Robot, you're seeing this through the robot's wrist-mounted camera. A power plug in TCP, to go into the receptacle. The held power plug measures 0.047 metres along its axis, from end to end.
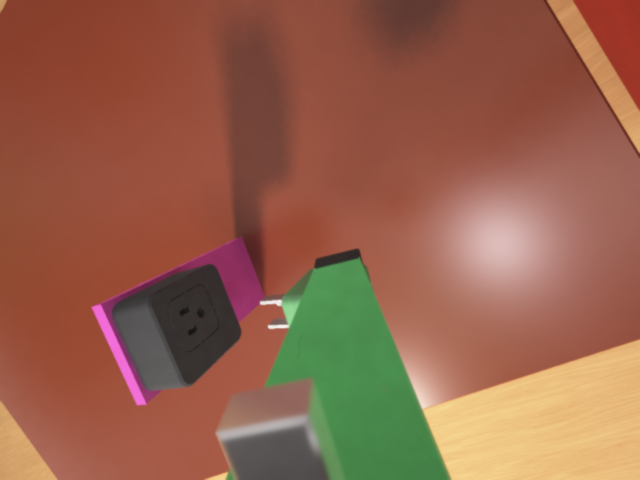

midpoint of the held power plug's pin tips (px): [272, 306]
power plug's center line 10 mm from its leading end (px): [289, 305]
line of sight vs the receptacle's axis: 45.6°
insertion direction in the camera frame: [-0.89, 0.24, 0.39]
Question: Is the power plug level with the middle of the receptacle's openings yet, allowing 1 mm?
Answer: no
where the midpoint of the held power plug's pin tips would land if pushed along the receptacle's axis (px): [179, 325]
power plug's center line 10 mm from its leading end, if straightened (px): [289, 303]
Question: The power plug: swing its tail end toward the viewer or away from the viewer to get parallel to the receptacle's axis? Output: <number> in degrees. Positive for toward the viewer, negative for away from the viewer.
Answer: -1.8
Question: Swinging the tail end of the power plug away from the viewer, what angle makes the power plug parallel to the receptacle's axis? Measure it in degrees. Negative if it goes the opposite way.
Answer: 1.8
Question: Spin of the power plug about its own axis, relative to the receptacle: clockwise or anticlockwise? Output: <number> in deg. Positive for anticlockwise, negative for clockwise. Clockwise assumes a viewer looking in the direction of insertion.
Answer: 3.0
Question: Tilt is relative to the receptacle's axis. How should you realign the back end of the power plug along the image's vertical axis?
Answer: Tilt it up
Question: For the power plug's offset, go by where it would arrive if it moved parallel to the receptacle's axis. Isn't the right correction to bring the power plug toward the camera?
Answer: No
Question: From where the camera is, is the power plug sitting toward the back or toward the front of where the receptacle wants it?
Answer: front
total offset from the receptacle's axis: 13.0 mm
